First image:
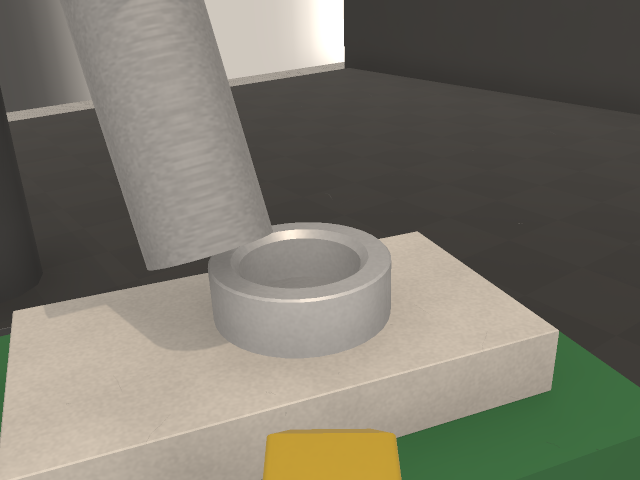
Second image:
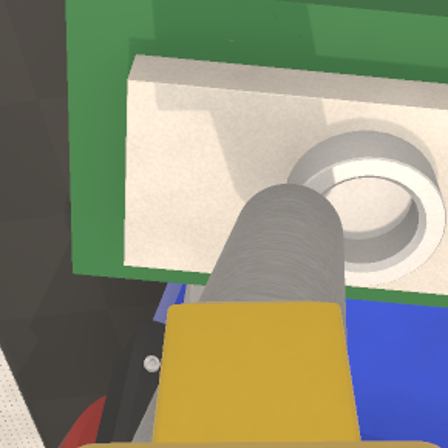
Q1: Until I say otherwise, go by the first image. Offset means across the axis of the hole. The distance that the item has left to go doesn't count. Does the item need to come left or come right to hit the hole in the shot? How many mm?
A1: Right, 15.6 mm

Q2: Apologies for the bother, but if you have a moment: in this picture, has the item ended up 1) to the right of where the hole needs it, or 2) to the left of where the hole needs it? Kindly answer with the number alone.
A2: 2

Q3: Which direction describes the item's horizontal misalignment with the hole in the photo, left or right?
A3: Left

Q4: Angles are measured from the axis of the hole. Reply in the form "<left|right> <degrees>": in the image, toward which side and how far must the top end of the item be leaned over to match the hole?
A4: right 12

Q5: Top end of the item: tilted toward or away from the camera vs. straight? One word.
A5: away

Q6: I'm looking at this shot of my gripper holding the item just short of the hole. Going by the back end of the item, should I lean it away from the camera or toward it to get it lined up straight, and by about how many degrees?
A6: Toward the camera, 18°

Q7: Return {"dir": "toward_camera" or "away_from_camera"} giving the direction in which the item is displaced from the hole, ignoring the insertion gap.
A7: {"dir": "toward_camera"}

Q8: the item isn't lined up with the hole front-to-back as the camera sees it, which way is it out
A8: forward, toward the camera

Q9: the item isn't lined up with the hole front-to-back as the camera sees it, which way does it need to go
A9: back, away from the camera
